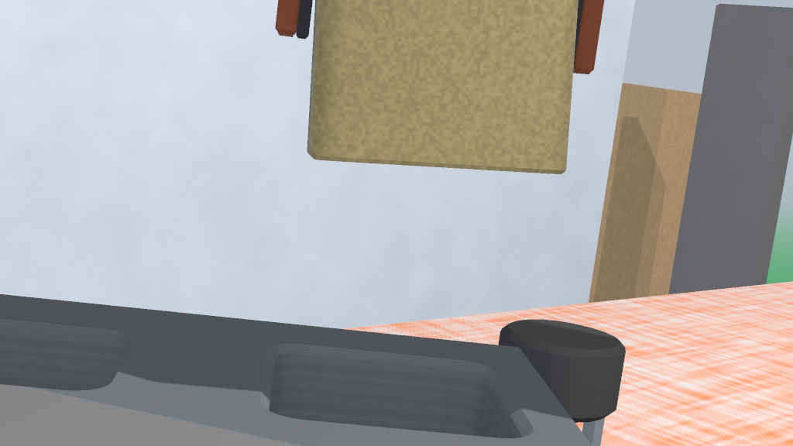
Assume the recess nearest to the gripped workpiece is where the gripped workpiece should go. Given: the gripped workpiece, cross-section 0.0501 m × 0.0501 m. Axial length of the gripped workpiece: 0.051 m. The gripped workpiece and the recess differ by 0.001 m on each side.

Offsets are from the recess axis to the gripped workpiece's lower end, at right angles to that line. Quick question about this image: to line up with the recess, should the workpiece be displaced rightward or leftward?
It should be displaced leftward.

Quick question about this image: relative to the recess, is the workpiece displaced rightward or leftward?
It's displaced rightward.

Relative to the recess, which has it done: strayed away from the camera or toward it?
toward

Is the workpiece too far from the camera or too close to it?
Too close to the camera, by 2.9 mm.

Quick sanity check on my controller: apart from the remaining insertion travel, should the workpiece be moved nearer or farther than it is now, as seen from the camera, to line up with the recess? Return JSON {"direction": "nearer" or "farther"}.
{"direction": "farther"}

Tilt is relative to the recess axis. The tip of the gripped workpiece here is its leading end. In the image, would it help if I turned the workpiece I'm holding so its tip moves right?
No

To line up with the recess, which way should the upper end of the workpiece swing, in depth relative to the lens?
Toward the lens

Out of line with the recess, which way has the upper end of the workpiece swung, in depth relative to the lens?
Away from the lens

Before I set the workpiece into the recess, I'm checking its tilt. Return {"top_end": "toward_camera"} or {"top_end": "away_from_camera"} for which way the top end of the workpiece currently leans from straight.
{"top_end": "away_from_camera"}
